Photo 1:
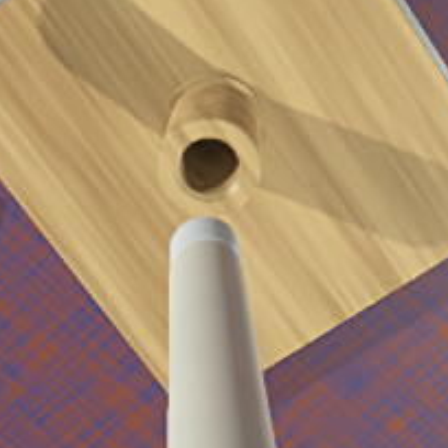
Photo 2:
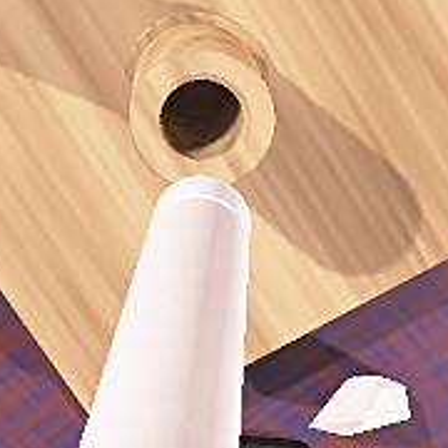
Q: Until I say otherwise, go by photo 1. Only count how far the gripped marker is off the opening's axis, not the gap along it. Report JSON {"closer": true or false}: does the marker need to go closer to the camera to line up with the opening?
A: {"closer": false}
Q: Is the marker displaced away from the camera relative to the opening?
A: No
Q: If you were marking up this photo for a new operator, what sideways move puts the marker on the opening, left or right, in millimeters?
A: Left, 1 mm
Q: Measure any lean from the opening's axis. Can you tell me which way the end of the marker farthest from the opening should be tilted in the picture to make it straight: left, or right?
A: Left
